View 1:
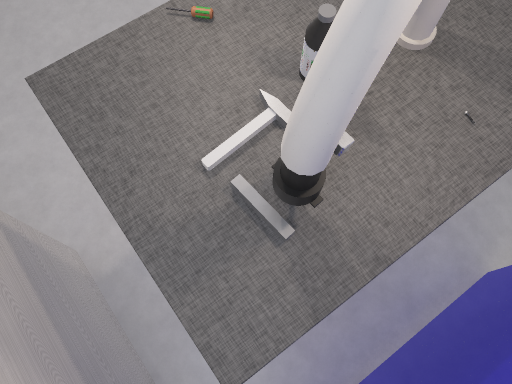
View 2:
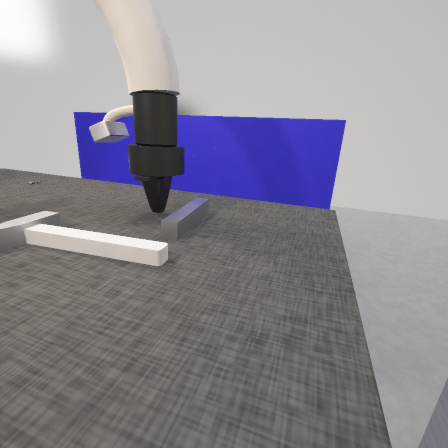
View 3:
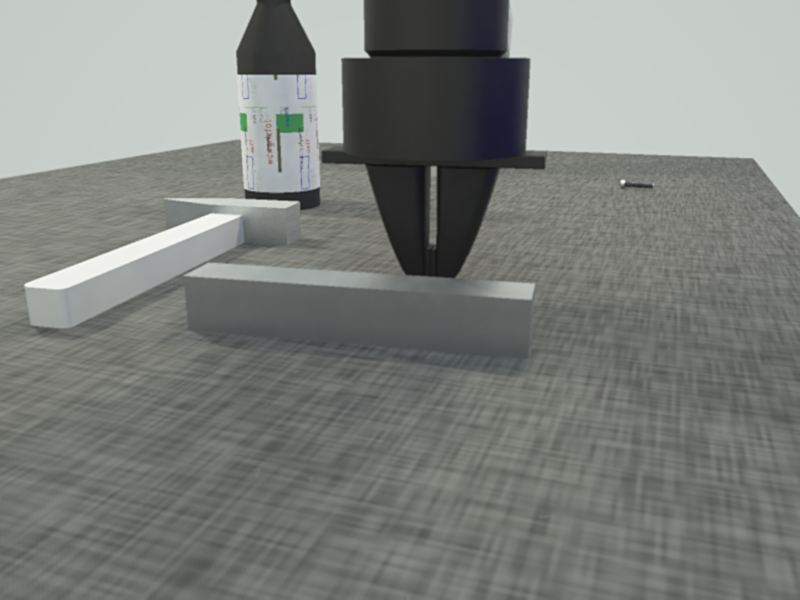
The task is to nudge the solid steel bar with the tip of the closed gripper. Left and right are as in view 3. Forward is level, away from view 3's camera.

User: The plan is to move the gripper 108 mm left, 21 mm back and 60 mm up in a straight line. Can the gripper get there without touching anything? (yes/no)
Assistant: yes
